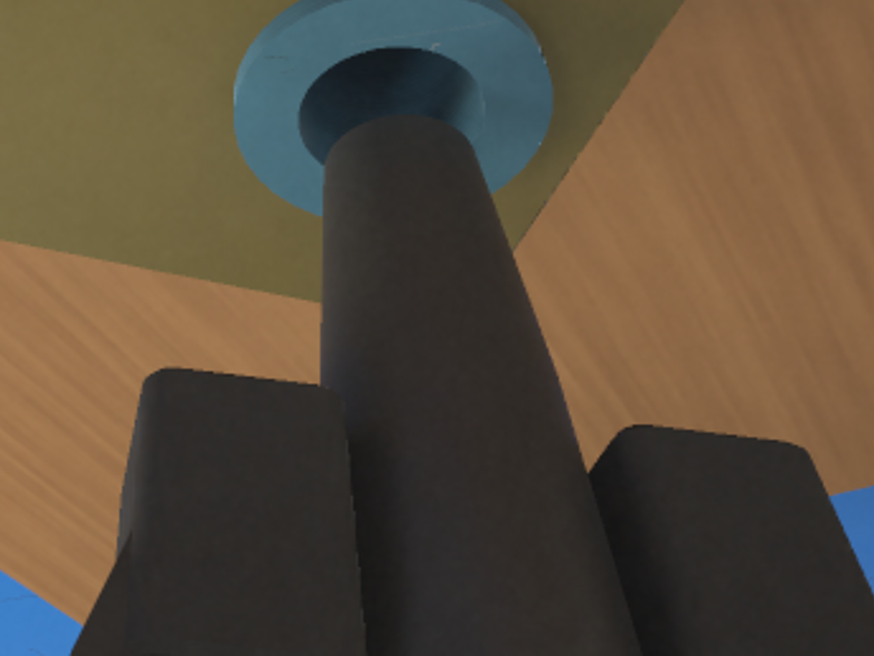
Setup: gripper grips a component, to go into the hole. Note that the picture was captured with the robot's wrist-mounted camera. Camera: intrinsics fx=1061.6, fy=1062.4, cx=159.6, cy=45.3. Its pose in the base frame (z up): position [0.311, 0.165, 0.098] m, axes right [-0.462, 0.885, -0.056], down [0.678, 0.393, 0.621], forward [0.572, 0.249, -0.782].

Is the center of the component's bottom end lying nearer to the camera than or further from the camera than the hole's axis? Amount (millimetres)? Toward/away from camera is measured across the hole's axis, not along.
0.0 mm
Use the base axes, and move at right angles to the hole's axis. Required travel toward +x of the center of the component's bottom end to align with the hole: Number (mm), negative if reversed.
0.0
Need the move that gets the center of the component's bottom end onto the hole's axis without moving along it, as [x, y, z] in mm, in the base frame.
[0.0, 0.0, 0.0]
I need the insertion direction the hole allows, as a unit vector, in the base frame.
[0.00, 0.00, -1.00]
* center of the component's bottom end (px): (399, 170)
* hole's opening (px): (390, 118)
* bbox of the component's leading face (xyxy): [323, 114, 476, 221]
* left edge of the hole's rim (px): (299, 132)
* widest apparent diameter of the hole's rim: 187 px
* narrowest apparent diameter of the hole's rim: 135 px
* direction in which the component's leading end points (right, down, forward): [0.06, -0.62, 0.78]
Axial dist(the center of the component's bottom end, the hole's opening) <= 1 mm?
no
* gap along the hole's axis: 6.0 mm
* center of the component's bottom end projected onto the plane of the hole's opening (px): (390, 118)
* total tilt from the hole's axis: 0.0°
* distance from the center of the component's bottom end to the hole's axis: 0.0 mm
